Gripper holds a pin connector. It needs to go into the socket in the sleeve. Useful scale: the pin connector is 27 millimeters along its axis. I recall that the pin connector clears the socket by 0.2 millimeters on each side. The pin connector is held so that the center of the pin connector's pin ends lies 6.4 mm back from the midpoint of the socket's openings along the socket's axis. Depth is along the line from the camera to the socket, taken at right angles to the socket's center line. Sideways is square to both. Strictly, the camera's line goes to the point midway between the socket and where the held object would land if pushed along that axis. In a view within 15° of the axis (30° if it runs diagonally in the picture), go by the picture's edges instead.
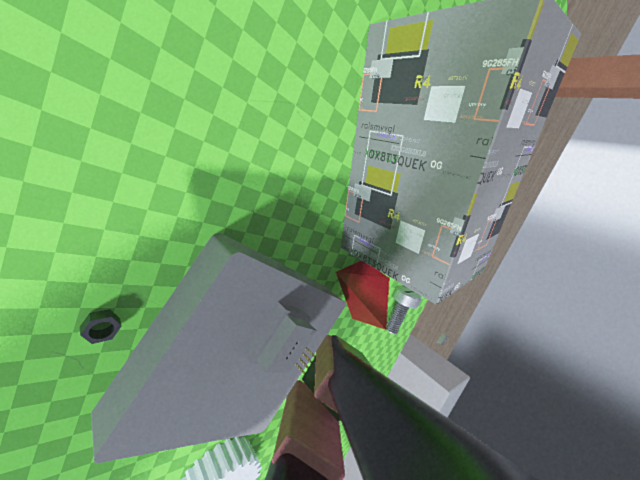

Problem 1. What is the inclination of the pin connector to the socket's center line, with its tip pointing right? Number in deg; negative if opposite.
-2
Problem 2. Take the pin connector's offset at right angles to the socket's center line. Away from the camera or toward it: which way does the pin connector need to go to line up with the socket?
away
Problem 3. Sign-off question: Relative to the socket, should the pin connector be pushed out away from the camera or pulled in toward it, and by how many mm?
Out away from the camera, 2 mm
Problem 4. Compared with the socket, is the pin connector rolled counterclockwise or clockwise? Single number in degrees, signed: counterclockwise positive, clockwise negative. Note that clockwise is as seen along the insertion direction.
0
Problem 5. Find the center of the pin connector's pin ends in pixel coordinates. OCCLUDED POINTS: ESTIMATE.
(301, 356)
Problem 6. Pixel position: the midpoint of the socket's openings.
(292, 350)
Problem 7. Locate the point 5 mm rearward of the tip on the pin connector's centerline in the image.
(308, 364)
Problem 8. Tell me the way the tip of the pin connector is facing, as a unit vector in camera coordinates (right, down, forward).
[-0.65, -0.36, 0.67]
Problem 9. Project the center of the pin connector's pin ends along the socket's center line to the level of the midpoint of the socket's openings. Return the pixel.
(292, 345)
